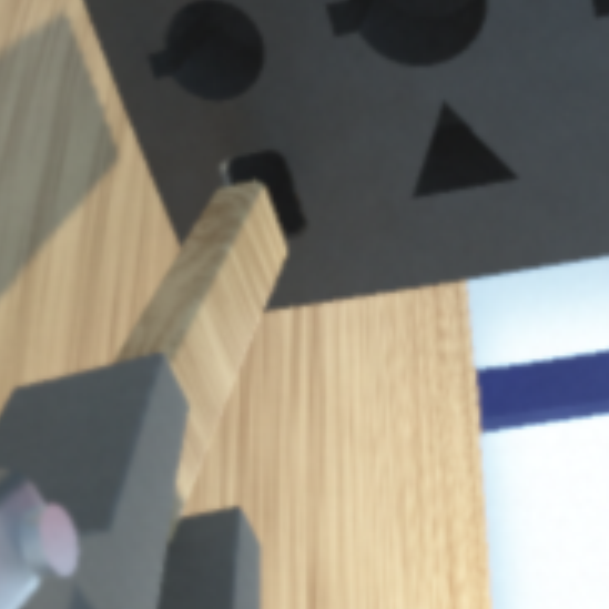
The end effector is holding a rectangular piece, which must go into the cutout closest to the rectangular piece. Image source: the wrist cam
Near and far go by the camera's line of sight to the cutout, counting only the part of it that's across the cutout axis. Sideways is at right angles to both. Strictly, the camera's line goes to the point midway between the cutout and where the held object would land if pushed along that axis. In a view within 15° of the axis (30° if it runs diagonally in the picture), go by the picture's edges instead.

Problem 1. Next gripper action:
It's lined up and straight, so push it straight in.
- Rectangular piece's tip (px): (251, 223)
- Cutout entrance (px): (264, 197)
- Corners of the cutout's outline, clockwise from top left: (220, 161), (278, 149), (307, 232), (250, 242)
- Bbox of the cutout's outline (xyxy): [220, 149, 307, 242]
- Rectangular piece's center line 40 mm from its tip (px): (182, 360)
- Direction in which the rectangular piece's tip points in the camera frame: [0.15, -0.49, 0.86]
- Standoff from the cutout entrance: 10.0 mm
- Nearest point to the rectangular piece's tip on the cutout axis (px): (251, 223)
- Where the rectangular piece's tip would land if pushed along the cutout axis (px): (264, 197)
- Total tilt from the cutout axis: 0°
